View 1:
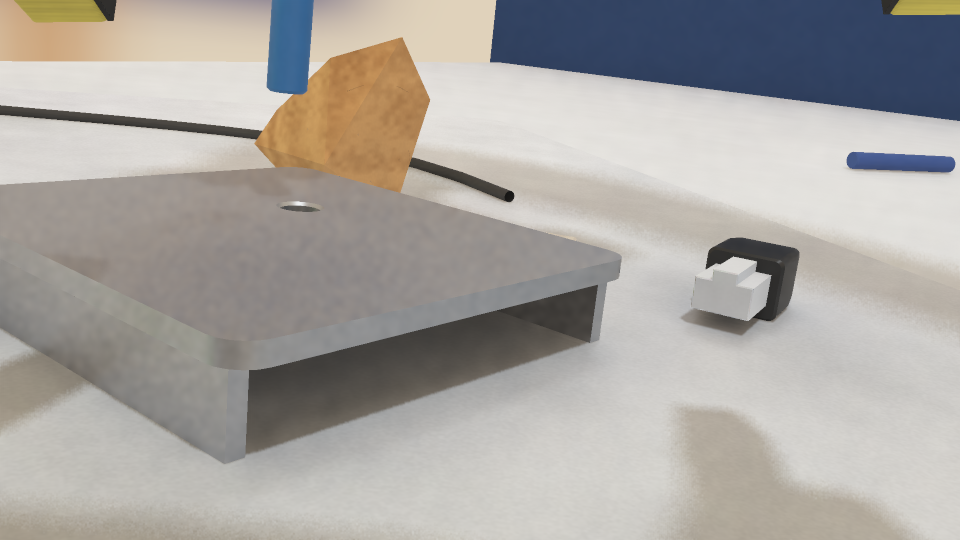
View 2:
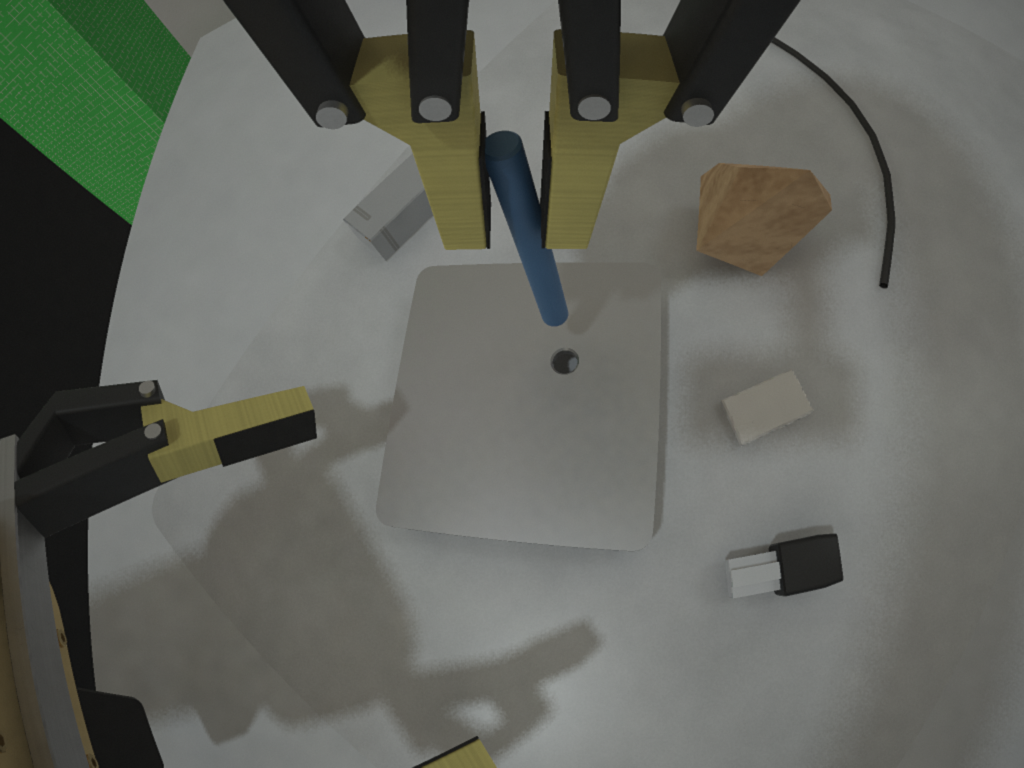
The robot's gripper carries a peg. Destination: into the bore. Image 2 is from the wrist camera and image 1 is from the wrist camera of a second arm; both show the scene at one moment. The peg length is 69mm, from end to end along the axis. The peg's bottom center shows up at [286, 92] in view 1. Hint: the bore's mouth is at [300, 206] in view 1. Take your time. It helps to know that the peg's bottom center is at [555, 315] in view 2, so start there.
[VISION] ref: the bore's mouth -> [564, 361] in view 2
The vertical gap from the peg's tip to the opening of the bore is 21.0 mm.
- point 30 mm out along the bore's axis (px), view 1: [309, 46]
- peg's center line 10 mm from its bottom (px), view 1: [290, 38]
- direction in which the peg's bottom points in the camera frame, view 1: [-0.12, 0.96, 0.25]
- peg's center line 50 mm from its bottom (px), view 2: [521, 207]
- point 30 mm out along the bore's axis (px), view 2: [549, 318]
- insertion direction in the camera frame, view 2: [0.23, 0.32, 0.92]
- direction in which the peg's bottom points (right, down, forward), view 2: [0.21, 0.32, 0.92]
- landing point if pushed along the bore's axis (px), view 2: [565, 344]
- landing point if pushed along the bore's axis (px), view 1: [281, 201]

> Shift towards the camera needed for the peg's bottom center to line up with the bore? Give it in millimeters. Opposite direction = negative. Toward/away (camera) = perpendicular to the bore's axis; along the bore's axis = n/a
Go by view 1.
4

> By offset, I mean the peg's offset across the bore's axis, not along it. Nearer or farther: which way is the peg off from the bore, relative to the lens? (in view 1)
Farther

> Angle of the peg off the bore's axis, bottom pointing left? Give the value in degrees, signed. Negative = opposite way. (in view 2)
1

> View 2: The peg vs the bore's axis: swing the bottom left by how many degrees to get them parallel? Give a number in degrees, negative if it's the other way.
-1
